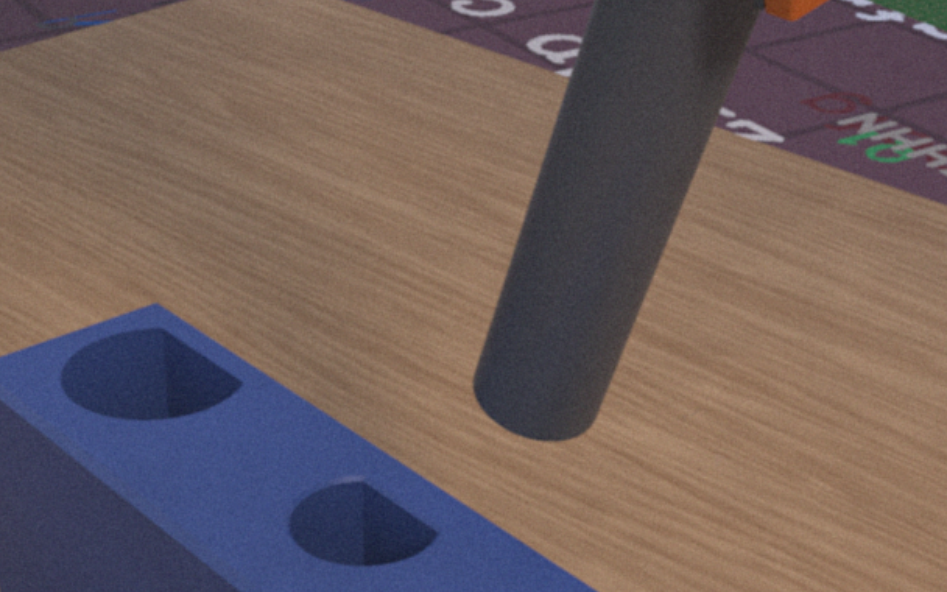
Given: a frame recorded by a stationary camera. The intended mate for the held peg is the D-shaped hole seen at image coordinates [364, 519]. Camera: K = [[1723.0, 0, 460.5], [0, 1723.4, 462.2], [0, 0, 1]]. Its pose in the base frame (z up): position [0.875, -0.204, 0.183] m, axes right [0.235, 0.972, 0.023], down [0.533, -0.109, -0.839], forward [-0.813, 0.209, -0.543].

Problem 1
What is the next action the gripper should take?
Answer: Swing the held peg's rear end 12° left and 13° away from the camera, pivoting on its tip. Move the held peg 23 mm left and 20 mm towards the camera. Then slide it straight in.
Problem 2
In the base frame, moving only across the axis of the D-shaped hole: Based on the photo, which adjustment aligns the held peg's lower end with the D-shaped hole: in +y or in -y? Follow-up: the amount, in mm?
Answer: 27 mm -y
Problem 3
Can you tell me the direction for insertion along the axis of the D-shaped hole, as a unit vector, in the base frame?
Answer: [0.00, 0.00, -1.00]
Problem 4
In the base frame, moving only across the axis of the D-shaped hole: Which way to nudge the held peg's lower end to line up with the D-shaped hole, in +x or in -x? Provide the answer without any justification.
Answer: +x
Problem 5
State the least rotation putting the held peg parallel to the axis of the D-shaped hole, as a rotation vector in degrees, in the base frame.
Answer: [8, -16, 0]
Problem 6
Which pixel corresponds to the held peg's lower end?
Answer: (535, 394)
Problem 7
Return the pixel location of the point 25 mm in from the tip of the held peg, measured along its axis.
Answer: (584, 260)
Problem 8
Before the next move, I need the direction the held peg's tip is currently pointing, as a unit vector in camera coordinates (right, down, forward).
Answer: [-0.22, 0.67, 0.71]
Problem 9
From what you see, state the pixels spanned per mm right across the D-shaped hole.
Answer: 7.5
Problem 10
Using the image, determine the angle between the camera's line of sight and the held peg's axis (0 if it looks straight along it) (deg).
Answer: 48
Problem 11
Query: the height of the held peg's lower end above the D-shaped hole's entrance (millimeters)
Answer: 8
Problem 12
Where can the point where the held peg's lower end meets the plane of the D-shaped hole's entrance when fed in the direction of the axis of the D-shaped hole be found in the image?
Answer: (533, 444)
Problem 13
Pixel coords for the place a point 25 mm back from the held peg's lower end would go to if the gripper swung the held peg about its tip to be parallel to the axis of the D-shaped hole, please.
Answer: (544, 232)
